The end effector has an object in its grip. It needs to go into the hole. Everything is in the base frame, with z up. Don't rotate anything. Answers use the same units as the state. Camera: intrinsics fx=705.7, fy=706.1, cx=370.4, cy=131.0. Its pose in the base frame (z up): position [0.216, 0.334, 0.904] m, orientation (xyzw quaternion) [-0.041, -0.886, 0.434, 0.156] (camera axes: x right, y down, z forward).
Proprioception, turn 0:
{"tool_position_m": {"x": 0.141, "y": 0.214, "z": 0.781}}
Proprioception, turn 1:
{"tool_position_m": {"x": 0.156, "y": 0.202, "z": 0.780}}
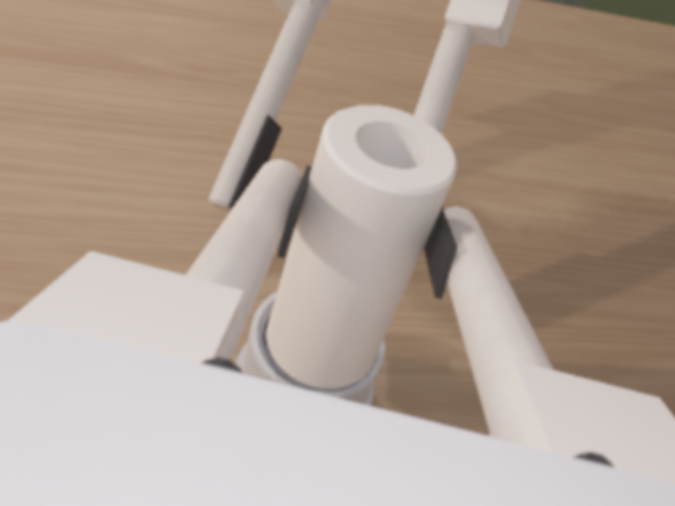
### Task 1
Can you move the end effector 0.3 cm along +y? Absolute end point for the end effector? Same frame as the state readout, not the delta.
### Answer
{"x": 0.156, "y": 0.205, "z": 0.780}
